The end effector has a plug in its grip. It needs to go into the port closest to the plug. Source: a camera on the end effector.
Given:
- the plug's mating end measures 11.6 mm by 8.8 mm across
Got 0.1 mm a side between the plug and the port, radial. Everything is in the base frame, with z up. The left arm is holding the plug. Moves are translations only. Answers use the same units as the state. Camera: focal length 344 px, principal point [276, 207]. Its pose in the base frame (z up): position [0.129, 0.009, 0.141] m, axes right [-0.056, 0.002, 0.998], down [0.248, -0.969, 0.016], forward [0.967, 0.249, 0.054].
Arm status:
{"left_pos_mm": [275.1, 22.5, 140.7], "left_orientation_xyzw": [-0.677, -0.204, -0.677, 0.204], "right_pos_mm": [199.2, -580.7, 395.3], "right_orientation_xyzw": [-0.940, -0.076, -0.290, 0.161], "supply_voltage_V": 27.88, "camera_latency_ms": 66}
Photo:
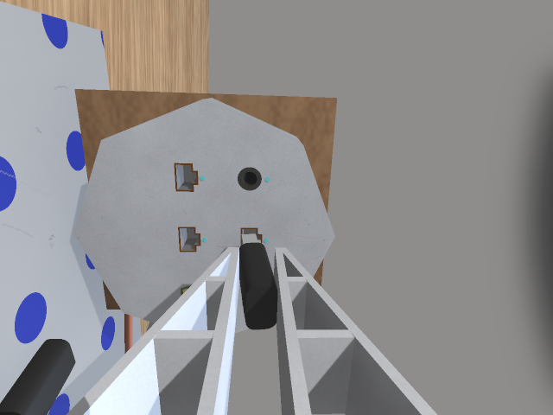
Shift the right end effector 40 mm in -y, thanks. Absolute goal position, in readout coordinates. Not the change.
[199.2, -620.7, 395.3]
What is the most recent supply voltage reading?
27.88 V
